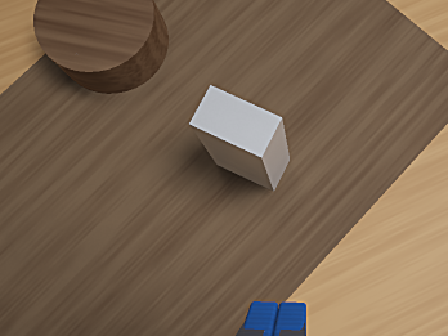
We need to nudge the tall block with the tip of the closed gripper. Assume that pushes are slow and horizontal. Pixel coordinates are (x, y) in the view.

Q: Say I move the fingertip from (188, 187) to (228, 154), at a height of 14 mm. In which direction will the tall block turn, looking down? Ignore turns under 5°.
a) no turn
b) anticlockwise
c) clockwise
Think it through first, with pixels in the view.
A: In the view, it goes mostly right.
The center of mass is at (245, 143). Projected to the push's height, it's at (250, 154).
The push's line passes above the center of mass.
Pushing right, above the center of mass, turns it clockwise.
Answer: c
